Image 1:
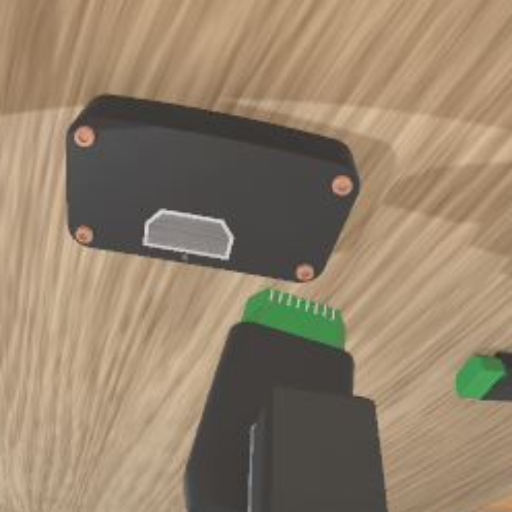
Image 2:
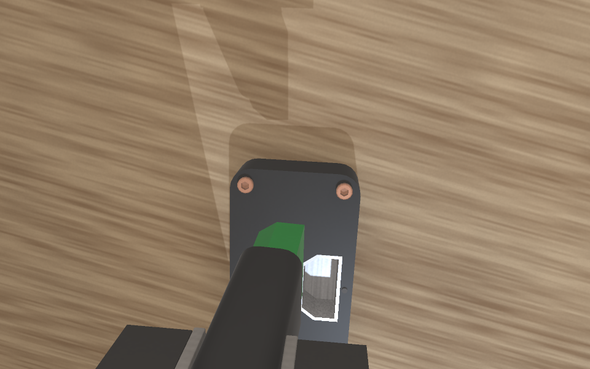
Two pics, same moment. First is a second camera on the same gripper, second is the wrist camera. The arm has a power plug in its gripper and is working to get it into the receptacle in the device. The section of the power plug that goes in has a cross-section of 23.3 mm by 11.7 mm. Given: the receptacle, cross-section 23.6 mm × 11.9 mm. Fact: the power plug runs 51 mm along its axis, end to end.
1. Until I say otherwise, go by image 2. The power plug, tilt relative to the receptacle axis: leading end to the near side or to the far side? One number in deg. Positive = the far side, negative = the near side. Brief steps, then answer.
If it were straight, the power plug would be seen about 27° from end-on
It's seen about 39° from end-on
Its back end leans 39 - 27 = 12° to the far side, so its leading end points to the near side
Answer: -12
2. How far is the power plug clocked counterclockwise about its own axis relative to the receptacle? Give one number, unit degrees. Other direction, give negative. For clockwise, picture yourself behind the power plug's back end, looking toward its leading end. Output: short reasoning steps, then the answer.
Across its leading end, its midline runs from [259, 256] to [303, 261]
Matched to the receptacle, that would run from [259, 256] to [303, 261]
So it's rolled about 0°
Answer: 0
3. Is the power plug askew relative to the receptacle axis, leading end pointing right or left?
Right
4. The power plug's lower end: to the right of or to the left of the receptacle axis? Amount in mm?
12.6 mm left
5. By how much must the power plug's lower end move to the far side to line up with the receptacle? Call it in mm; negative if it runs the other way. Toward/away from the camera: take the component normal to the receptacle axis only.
26.6
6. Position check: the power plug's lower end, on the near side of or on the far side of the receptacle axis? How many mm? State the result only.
26.6 mm to the near side
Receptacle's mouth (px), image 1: [188, 234]
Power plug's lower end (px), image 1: [296, 316]
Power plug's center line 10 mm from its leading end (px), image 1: [290, 347]
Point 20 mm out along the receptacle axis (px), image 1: [179, 283]
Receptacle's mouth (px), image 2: [319, 288]
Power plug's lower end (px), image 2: [281, 259]
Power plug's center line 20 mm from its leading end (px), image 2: [265, 312]
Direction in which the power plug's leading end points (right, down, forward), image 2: [0.16, -0.46, 0.87]
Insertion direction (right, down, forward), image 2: [0.08, -0.29, 0.95]
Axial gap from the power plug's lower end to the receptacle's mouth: 34.7 mm
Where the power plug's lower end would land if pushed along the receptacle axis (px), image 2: [292, 213]
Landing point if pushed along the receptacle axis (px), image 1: [291, 223]
